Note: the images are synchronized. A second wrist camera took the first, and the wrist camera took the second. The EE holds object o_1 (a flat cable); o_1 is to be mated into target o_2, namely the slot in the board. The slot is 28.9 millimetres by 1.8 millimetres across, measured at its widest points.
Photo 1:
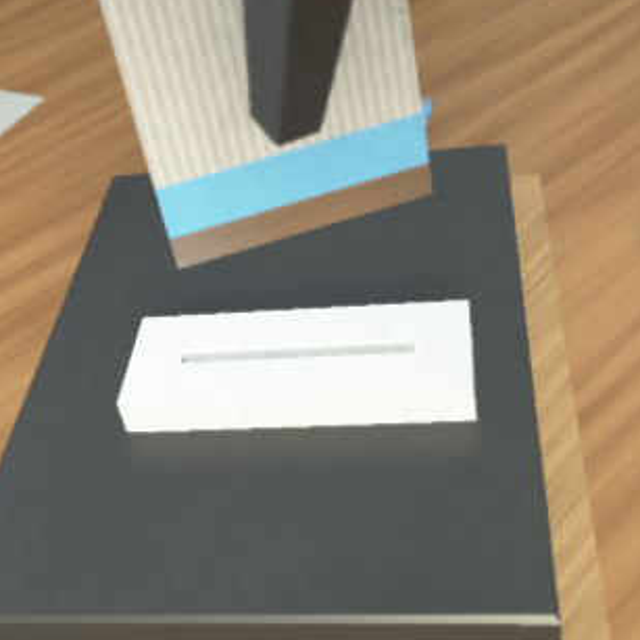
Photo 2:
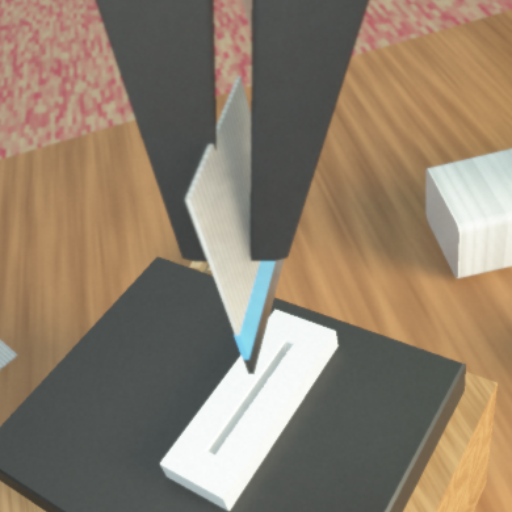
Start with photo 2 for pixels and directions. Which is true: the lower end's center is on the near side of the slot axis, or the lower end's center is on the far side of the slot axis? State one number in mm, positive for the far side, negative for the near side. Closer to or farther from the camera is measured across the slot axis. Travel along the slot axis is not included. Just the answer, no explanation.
0

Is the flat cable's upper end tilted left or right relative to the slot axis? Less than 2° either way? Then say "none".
none

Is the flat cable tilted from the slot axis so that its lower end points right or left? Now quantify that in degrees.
right, 1°

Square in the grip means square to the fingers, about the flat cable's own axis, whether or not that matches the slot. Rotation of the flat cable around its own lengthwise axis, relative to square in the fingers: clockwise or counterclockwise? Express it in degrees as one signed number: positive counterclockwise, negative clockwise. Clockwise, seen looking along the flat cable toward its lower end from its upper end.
-14

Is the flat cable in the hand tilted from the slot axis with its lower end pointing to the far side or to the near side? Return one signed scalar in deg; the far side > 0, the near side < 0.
0

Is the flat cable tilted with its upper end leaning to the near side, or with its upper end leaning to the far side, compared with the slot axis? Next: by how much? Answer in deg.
0°

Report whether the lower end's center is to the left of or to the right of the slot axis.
right

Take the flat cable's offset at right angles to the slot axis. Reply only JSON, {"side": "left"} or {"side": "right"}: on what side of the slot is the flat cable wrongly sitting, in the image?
{"side": "right"}

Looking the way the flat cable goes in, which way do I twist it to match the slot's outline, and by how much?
Clockwise, 20°

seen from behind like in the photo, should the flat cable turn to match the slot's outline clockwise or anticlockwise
clockwise
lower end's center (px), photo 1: (305, 228)
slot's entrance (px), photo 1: (295, 351)
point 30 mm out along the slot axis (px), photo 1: (250, 147)
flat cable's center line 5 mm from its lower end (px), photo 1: (297, 189)
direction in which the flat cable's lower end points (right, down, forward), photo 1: [0.19, 0.83, 0.52]
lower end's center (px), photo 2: (268, 308)
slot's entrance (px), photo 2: (251, 394)
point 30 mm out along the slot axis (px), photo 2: (218, 292)
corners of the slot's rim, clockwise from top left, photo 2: (285, 340), (292, 343), (214, 454), (207, 450)
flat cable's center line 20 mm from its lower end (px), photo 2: (243, 223)
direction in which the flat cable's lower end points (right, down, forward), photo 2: [0.22, 0.68, 0.70]
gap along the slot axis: 23 mm
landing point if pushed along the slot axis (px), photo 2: (287, 383)
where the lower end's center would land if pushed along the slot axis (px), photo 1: (336, 380)

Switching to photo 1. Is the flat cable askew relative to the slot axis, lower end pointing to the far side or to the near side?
near side

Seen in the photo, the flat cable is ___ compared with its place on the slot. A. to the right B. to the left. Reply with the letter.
A

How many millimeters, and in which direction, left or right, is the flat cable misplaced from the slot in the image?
4 mm, right
